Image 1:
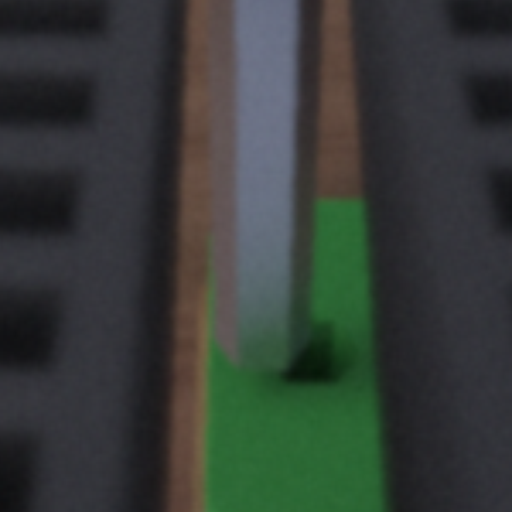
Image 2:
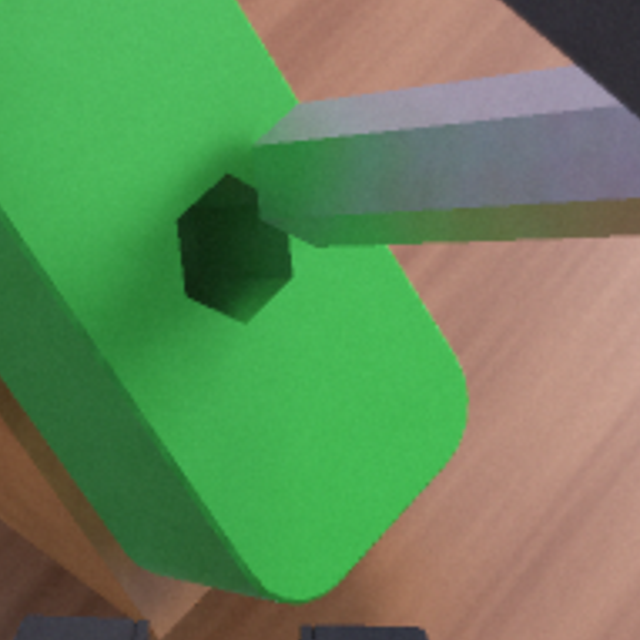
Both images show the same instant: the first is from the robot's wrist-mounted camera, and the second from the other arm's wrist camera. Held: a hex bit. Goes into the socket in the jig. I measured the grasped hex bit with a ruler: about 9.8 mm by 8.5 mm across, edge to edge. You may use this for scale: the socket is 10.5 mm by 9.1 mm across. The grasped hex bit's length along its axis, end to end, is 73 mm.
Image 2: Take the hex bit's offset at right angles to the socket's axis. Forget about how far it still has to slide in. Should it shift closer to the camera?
Yes

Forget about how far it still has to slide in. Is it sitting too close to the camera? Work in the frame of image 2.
No

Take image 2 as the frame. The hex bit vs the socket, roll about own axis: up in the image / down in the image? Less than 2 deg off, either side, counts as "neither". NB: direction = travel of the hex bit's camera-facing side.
neither

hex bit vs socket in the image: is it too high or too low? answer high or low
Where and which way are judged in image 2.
high

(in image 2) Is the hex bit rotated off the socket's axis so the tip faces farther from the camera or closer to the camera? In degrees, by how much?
0 deg
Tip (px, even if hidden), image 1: (262, 342)
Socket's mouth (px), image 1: (311, 351)
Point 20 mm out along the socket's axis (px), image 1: (317, 214)
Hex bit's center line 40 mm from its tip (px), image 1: (265, 31)
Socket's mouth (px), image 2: (236, 248)
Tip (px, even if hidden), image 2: (302, 175)
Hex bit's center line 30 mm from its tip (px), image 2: (617, 148)
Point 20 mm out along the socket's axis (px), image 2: (421, 245)
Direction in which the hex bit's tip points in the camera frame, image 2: [-0.55, 0.06, 0.83]
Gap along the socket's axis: 4 mm
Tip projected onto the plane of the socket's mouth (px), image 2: (268, 178)
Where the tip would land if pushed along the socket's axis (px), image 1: (261, 367)

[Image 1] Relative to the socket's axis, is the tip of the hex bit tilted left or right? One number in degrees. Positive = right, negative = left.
0

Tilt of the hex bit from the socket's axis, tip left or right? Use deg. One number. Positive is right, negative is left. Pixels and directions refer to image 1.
0
